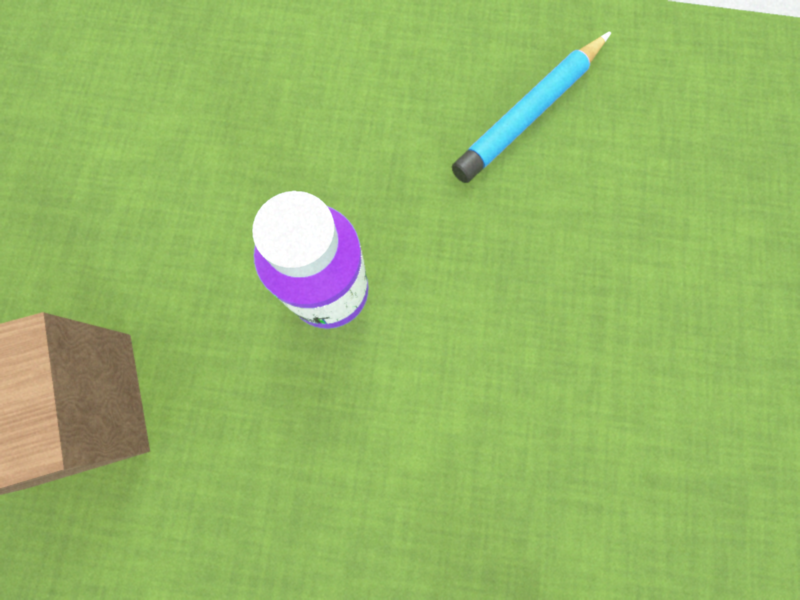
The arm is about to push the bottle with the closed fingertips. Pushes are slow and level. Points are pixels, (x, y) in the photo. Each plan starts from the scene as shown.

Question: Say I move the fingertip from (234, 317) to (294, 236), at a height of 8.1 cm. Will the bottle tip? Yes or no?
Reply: Yes

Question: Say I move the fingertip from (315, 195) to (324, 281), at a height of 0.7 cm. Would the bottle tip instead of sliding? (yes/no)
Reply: no

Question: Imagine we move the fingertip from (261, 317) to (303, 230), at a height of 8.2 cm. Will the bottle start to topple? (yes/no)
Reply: yes

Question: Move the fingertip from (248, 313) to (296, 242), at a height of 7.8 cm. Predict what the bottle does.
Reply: It starts to tip over.
